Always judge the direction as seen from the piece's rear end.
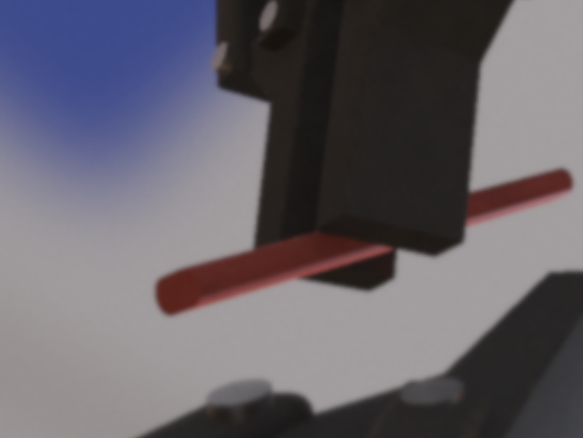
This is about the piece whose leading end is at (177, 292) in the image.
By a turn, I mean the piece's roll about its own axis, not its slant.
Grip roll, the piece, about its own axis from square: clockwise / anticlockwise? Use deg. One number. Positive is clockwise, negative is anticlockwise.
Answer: -4
